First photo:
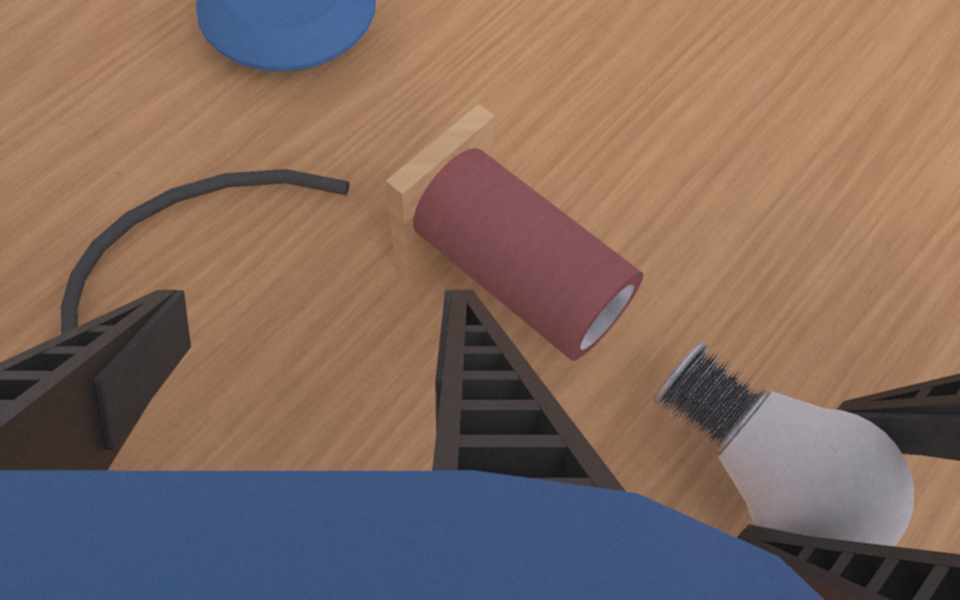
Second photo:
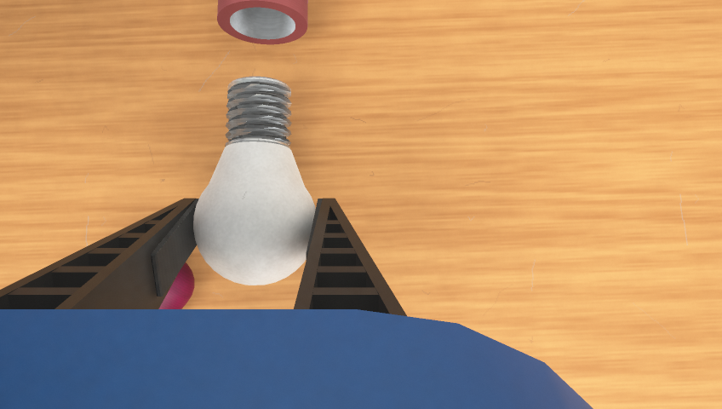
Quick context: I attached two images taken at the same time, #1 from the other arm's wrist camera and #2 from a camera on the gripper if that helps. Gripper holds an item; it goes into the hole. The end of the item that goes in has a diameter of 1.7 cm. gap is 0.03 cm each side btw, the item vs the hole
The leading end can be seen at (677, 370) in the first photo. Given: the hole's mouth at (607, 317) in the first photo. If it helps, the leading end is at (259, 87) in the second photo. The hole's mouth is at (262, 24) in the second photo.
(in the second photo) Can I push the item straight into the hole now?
No. Shift the item 0.8 mm to the far side. Then slide it straight in.
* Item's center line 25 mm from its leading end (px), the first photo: (778, 450)
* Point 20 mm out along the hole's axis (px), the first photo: (682, 376)
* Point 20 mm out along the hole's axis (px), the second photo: (260, 94)
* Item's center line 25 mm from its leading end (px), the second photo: (257, 180)
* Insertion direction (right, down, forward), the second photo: [0.00, -0.99, 0.17]
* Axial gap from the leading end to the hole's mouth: 18.4 mm
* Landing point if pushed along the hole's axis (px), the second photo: (261, 22)
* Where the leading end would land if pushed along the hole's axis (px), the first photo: (607, 315)
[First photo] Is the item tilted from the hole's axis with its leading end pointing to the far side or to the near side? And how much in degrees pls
1° to the near side
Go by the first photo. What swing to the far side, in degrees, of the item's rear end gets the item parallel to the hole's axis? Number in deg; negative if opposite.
-1
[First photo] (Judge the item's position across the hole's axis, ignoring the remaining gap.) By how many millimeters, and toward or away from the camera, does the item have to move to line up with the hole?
0.8 mm away from the camera.
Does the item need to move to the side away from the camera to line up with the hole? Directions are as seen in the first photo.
Yes
